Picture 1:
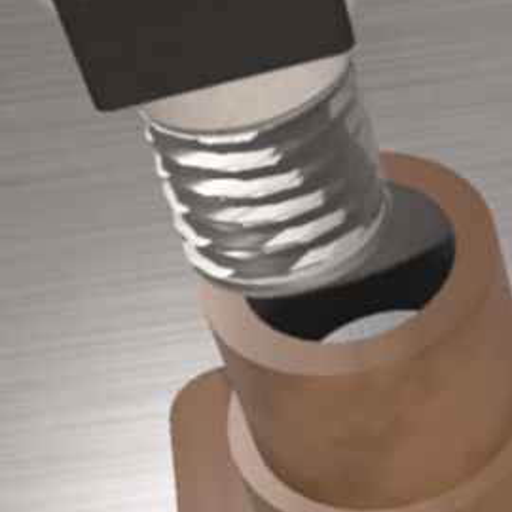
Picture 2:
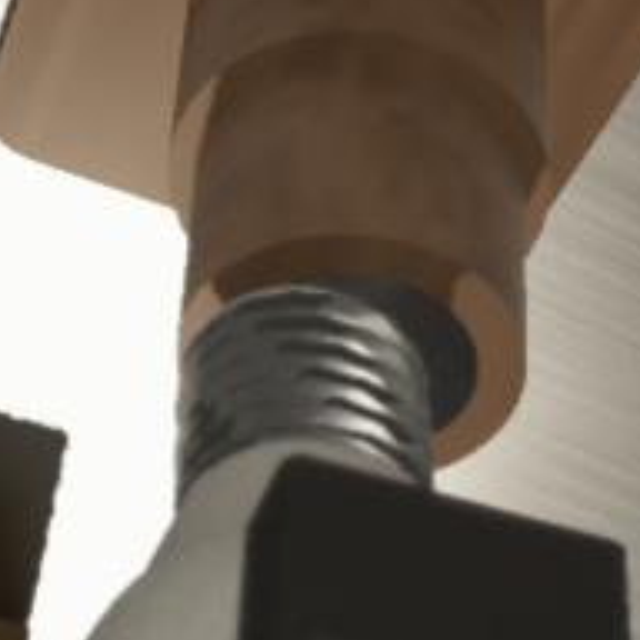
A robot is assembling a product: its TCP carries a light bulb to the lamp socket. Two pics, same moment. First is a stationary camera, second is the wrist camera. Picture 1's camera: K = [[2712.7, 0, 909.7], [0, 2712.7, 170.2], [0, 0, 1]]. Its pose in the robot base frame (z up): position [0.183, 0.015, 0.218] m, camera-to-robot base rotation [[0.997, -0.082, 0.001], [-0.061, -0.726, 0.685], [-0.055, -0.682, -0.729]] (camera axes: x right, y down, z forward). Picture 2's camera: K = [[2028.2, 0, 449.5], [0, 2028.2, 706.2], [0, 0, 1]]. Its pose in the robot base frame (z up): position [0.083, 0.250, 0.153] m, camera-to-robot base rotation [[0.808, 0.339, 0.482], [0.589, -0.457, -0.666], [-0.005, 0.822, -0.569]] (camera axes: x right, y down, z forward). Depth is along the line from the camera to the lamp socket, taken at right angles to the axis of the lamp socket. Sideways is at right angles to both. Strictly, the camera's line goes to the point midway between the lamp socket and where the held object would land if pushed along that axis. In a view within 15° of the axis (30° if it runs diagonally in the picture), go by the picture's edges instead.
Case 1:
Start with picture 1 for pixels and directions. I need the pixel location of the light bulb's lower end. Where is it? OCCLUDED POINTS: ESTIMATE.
[292, 235]
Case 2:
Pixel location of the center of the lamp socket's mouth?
[348, 259]
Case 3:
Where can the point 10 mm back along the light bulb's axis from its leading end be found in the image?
[262, 136]
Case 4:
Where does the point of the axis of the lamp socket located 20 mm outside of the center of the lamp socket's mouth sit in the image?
[294, 86]
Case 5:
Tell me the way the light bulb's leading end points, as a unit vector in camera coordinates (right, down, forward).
[0.10, 0.79, 0.60]
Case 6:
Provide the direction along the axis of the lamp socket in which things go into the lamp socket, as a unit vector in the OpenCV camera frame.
[0.06, 0.68, 0.73]
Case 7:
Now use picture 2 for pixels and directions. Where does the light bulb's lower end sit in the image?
[301, 382]
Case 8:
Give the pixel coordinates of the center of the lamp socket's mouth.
[351, 368]
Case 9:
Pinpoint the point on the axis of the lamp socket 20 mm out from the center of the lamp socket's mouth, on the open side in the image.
[340, 597]
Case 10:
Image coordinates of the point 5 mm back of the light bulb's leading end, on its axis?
[303, 429]
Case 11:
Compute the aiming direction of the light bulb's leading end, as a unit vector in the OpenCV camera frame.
[-0.07, -0.72, 0.69]
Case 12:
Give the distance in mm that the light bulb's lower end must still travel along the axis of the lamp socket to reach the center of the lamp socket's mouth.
3.5 mm
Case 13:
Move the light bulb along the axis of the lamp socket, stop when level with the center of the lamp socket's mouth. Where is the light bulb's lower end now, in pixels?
[304, 345]
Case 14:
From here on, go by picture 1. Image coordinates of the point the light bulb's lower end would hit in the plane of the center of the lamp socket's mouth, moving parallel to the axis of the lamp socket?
[302, 263]
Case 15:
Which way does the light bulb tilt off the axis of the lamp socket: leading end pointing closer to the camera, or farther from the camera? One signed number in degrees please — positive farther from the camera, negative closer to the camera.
-9.9
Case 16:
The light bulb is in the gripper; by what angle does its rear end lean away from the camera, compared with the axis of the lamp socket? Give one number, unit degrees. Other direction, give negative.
+9.9
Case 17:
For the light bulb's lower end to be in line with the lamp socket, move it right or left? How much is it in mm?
Right, 3.6 mm
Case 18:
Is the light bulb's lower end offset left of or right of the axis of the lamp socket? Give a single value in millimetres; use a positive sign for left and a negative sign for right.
+3.6
